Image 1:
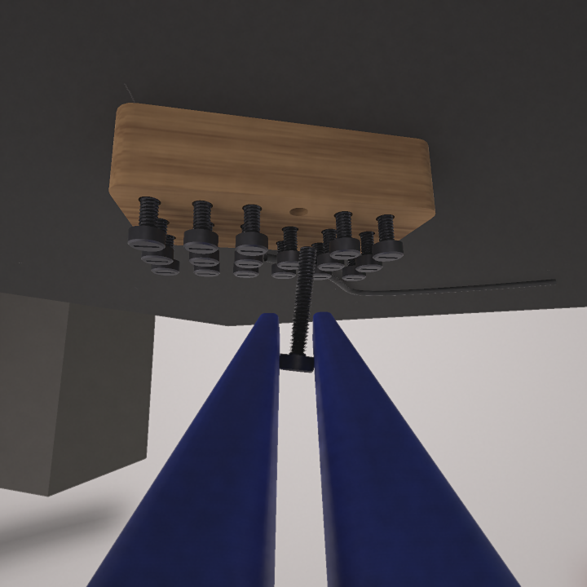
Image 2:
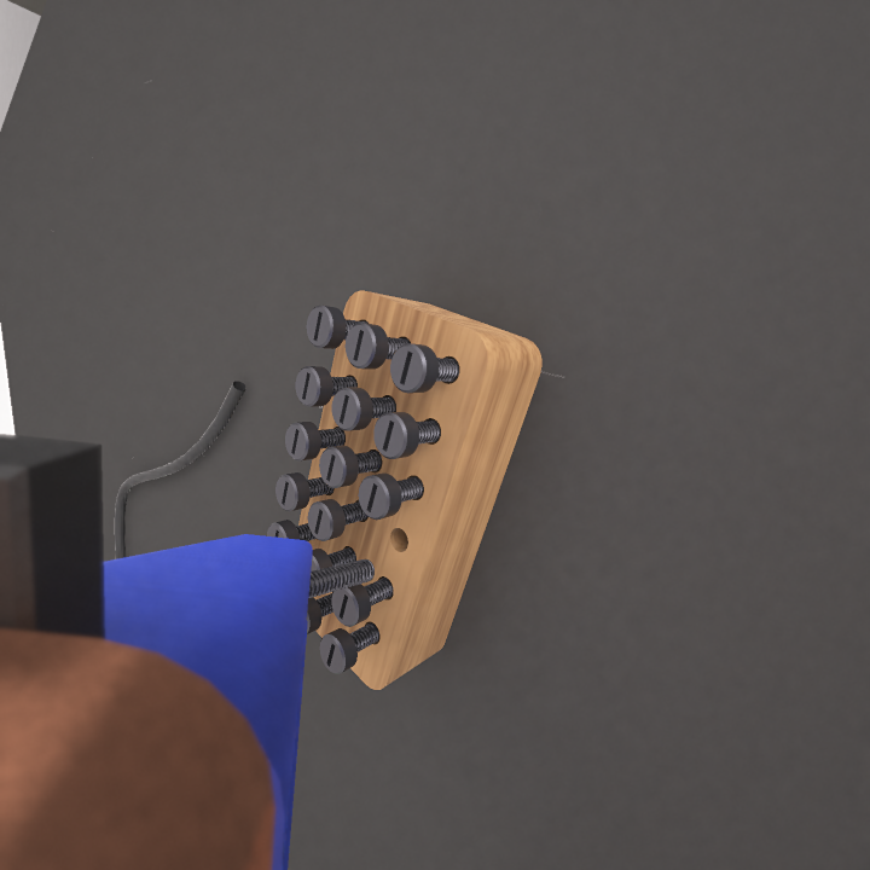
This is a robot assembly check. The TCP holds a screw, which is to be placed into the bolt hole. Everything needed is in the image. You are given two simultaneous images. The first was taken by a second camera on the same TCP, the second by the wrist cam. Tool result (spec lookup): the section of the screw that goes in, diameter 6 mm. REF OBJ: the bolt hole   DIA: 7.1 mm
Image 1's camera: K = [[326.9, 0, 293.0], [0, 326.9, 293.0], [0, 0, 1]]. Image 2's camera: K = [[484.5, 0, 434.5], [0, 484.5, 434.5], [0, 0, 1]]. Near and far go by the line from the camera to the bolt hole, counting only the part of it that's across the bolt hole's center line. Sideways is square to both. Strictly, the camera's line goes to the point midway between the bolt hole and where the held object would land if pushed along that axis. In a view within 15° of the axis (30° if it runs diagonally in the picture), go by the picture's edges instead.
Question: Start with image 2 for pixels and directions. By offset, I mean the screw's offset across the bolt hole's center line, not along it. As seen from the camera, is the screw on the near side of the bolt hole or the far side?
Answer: near
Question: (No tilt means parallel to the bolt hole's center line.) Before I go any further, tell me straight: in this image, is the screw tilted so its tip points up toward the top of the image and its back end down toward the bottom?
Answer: No
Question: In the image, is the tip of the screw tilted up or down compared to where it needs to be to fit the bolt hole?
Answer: down
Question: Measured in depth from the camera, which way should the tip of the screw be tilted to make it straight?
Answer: Toward the camera
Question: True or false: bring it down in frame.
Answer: False
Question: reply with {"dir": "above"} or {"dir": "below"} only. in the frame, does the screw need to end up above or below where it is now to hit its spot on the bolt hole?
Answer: {"dir": "above"}
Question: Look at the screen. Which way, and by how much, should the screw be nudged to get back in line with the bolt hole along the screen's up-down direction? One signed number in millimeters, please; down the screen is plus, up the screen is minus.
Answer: -4.6 mm
